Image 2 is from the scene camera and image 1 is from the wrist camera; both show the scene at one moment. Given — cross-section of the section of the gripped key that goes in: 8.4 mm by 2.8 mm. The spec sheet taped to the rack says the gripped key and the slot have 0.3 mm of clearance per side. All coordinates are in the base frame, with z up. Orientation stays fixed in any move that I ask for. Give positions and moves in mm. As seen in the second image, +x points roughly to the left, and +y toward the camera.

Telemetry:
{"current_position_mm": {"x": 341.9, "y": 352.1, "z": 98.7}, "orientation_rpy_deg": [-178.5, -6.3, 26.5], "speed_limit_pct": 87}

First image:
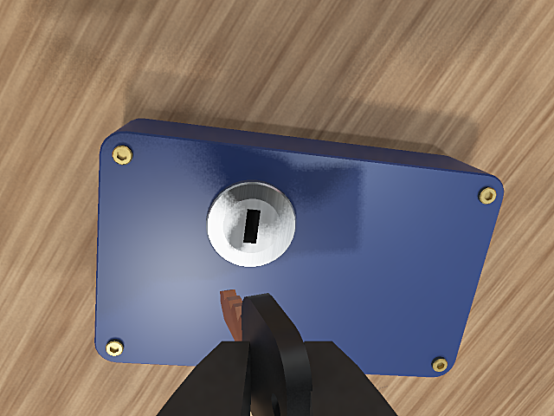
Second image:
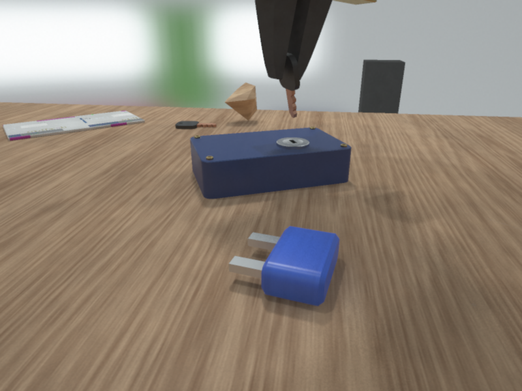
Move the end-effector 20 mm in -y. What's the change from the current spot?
{"x": 0.0, "y": -20.0, "z": 0.0}
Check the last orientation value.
[-178.5, -6.3, 26.5]
